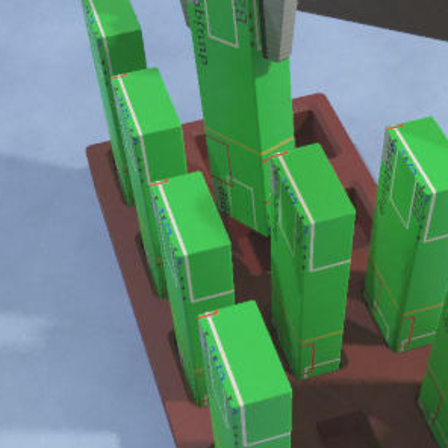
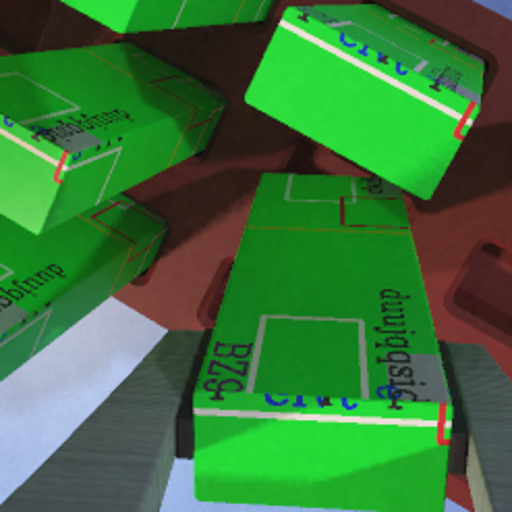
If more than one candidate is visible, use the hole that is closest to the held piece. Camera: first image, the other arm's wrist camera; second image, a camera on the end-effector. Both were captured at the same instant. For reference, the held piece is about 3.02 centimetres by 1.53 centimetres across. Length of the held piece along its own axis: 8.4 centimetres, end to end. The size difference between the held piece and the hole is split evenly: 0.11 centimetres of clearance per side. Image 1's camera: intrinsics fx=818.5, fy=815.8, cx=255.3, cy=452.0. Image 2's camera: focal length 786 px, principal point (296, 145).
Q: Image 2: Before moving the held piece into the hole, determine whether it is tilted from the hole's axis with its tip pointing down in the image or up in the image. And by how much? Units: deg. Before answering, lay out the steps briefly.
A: Tip at (328, 208)
50 mm back along its center line: (325, 317)
If it were straight, that would be at (267, 287)
The difference has a component of 27.1 px down in the image
At about 5.96 px/mm, that's 27.1 / 5.96 = 4.5 mm
Its tail end leans asin(4.5 / 50) = 5° that way, so its tip points up in the image
So: Up, 5°
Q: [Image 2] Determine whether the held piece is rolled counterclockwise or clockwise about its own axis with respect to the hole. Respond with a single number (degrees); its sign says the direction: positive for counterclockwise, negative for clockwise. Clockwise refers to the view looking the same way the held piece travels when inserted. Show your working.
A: Across its tip, its midline runs from (260, 205) to (397, 211)
Matched to the hole, that would run from (267, 179) to (389, 237)
So it's rolled about 24° counterclockwise
So: 24
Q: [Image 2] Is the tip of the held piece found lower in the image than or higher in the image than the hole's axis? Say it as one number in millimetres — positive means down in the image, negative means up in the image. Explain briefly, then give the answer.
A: Tip at (328, 208), hole at (336, 200)
Gap along the axis ≈ 12.3 mm
Pushed straight in, it lands at (339, 195)
Its miss has a component of 5.3 px up in the image
Scale that way ≈ 4.13 px/mm
Offset = 5.3 / 4.13 = 1.3 mm
So: -1.3
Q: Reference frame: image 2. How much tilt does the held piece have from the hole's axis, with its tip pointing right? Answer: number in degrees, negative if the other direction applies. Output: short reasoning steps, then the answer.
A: Tip at (328, 208)
50 mm back along its center line: (325, 317)
If it were straight, that would be at (267, 287)
The difference has a component of 56.4 px right
At about 6.11 px/mm, that's 56.4 / 6.11 = 9.2 mm
Its tail end leans asin(9.2 / 50) = 11° that way, so its tip points left
So: -11
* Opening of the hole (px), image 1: (261, 237)
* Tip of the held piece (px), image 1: (256, 213)
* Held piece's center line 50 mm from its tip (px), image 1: (243, 79)
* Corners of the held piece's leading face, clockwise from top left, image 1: (215, 207), (245, 191), (299, 219), (268, 238)
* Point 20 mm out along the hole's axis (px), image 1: (260, 197)
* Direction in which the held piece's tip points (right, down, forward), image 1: [0.09, 0.66, 0.75]
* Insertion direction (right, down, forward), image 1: [0.03, 0.50, 0.86]
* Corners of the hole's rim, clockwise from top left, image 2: (292, 135), (414, 202), (379, 265), (261, 198)
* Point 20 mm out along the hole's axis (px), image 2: (318, 223)
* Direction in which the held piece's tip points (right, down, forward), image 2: [0.05, -0.27, 0.96]
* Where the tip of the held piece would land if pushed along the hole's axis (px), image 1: (257, 237)
